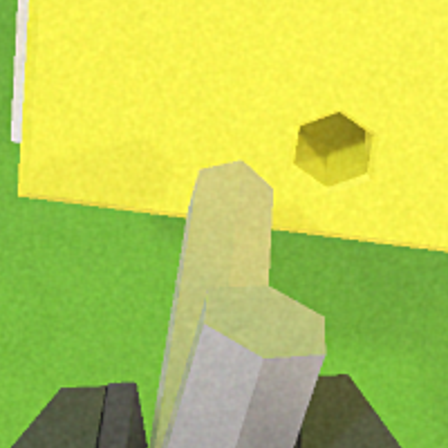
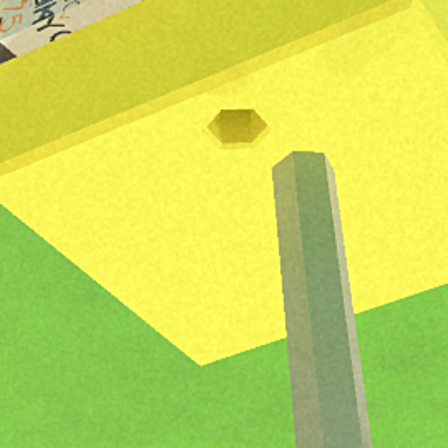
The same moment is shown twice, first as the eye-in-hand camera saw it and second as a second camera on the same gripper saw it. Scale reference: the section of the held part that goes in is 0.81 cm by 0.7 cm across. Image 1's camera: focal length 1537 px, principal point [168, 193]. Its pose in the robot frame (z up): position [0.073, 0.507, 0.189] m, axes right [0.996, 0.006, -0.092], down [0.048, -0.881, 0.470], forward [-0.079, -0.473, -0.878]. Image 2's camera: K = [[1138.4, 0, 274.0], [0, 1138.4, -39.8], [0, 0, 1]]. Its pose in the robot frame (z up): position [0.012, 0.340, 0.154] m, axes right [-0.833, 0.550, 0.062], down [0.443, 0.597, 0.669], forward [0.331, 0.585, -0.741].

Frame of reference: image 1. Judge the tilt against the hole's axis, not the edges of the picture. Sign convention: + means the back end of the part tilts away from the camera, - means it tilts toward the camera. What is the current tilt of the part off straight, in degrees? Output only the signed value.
-1.9
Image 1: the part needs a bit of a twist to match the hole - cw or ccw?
ccw
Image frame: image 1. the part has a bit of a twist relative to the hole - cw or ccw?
cw
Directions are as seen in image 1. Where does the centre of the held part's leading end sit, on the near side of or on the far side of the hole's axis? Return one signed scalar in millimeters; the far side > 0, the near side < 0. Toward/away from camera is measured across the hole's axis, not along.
-0.2
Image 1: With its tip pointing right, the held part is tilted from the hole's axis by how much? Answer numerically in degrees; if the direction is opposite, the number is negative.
-0.4
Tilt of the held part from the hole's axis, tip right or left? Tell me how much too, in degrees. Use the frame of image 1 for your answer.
left, 0.4°
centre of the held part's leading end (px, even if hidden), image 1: [231, 195]
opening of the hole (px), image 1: [333, 152]
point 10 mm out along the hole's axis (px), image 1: [333, 201]
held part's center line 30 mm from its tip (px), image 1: [211, 376]
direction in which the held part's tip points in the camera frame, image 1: [0.09, -0.44, 0.89]
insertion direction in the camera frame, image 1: [0.09, -0.47, 0.88]
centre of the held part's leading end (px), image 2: [302, 165]
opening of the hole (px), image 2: [237, 129]
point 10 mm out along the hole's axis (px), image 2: [240, 190]
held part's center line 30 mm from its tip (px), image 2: [328, 397]
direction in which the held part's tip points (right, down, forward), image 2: [-0.07, -0.69, 0.72]
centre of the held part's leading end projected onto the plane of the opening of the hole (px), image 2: [296, 102]
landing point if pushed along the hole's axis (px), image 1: [237, 145]
